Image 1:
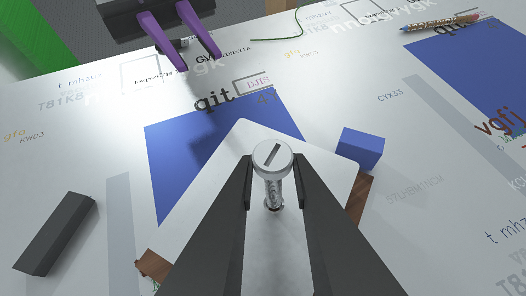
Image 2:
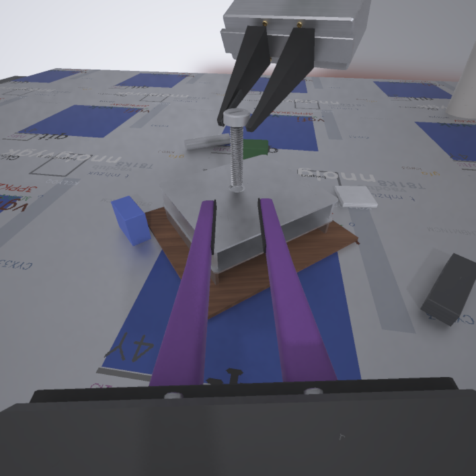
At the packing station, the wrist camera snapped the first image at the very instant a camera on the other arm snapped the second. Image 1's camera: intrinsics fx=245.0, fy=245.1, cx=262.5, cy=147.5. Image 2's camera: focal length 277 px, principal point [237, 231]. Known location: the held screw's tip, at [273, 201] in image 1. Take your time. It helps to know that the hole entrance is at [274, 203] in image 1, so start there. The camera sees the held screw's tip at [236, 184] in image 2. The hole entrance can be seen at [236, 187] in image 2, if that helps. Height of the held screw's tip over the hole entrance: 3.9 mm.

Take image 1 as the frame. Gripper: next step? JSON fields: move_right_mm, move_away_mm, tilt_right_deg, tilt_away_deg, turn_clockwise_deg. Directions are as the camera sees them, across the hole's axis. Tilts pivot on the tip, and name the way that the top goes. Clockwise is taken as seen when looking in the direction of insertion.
{"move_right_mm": 0.0, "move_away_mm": 0.0, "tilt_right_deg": 0, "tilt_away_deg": 0, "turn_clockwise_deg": 0}
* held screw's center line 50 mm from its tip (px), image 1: [273, 171]
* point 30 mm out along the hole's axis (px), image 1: [273, 187]
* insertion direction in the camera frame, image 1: [0.05, 0.54, 0.84]
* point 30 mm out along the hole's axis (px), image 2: [236, 160]
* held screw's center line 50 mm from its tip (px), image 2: [236, 135]
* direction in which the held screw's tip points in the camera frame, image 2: [0.00, 0.77, 0.64]
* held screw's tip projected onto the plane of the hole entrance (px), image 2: [236, 187]
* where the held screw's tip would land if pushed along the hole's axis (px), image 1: [274, 203]
